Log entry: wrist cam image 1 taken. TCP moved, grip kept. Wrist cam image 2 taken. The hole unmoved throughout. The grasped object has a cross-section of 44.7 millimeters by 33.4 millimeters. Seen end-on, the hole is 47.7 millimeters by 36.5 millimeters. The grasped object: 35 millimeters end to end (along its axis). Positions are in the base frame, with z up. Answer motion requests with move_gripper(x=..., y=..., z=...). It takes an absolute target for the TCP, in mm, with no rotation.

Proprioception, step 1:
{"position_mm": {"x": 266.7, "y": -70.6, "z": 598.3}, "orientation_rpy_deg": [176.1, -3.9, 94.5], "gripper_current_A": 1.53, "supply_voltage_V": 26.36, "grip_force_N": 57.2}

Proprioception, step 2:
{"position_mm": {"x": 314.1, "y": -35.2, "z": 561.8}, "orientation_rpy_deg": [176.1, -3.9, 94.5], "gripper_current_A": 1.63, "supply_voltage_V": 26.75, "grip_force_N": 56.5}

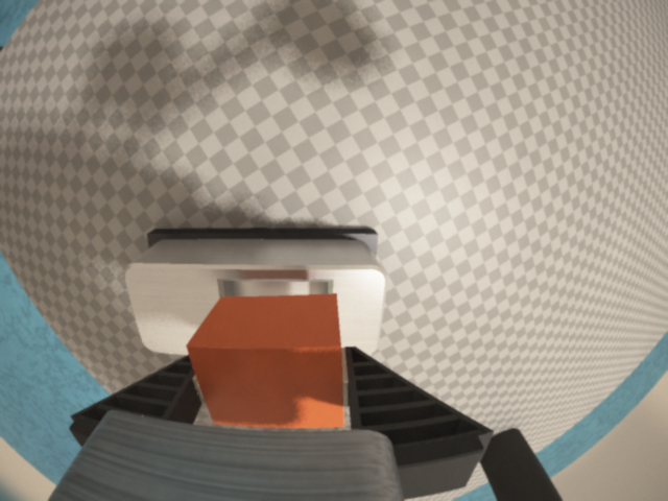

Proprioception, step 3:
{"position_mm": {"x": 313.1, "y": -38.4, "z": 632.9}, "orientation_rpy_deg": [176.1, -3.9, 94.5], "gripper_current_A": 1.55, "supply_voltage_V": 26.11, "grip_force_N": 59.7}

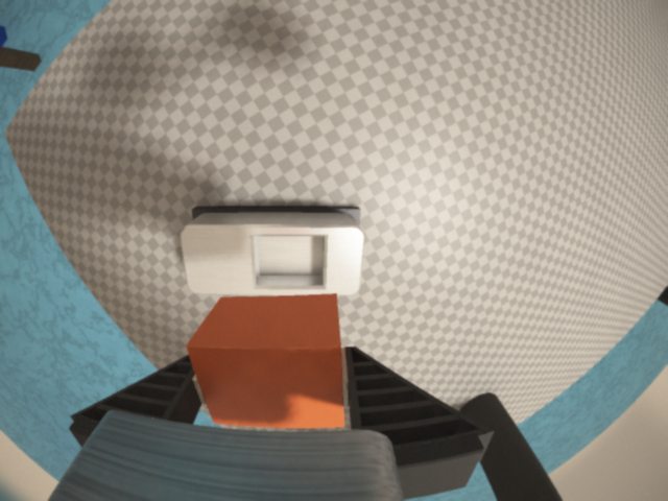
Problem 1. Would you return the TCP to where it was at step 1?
move_gripper(x=266.7, y=-70.6, z=598.3)
